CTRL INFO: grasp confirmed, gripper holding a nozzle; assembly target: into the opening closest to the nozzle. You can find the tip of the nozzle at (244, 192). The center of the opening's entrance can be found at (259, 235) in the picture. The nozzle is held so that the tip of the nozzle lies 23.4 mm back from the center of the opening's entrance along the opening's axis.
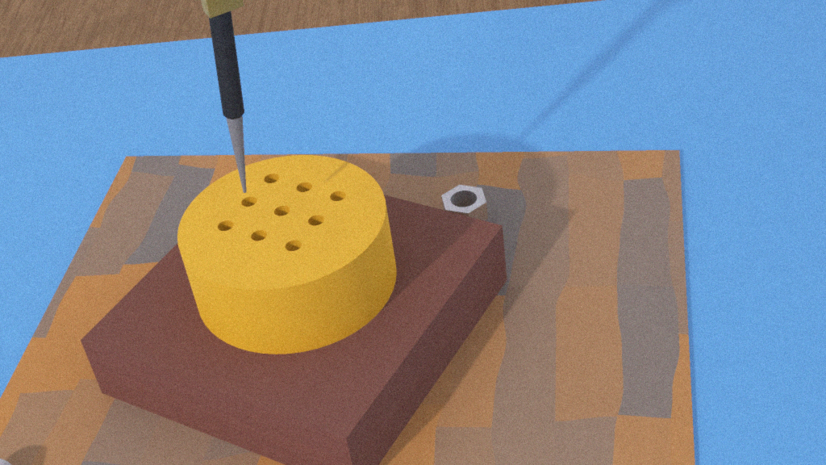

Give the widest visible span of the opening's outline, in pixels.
17 px

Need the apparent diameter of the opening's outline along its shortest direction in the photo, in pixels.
10 px

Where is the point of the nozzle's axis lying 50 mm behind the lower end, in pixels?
(227, 71)

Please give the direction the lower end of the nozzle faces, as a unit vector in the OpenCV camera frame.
[0.04, 0.83, 0.56]

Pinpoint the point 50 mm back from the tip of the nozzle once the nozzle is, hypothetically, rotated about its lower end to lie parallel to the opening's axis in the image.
(215, 79)

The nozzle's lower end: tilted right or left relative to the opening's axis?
left

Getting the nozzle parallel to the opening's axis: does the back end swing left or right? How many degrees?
left, 5°

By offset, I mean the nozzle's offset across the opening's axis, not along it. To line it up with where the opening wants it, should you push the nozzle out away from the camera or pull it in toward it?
Push out

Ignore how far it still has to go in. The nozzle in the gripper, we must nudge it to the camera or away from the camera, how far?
Away from the camera, 2.2 mm.

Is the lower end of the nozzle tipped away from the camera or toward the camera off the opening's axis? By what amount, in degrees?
toward, 4°

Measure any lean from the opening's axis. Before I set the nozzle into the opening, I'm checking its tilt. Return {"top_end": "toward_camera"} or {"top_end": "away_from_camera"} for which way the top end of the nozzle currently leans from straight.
{"top_end": "away_from_camera"}
